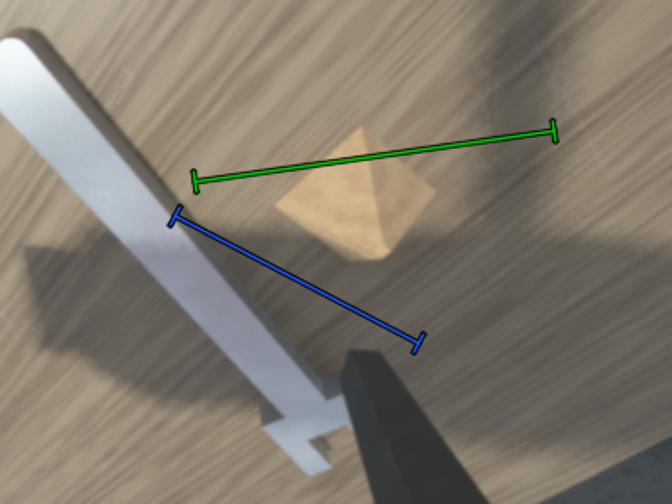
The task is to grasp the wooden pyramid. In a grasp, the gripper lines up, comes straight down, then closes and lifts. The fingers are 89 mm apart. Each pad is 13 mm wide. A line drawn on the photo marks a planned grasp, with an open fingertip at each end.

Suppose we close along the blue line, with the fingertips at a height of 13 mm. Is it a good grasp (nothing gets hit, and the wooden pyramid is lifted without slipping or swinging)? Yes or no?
No
